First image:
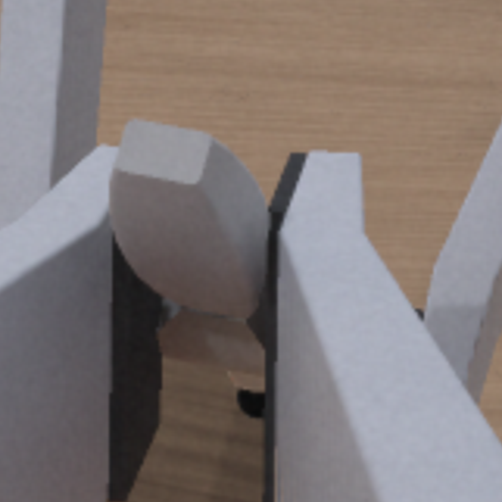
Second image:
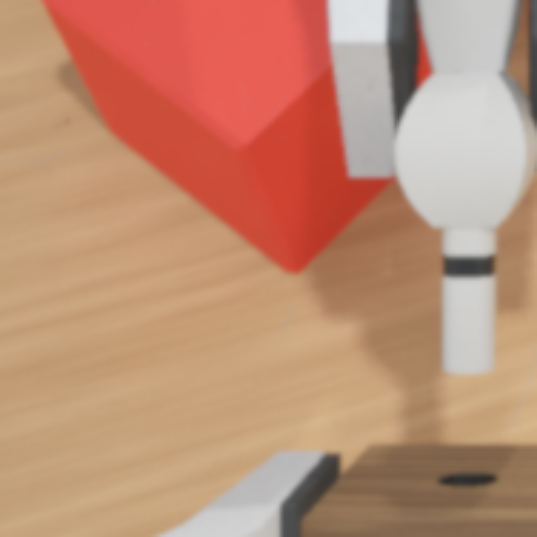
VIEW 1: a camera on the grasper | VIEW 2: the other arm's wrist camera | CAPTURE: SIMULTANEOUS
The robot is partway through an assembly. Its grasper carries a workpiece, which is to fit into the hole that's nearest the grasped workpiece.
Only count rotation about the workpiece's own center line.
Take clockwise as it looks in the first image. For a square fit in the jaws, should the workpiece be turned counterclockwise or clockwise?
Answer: counterclockwise
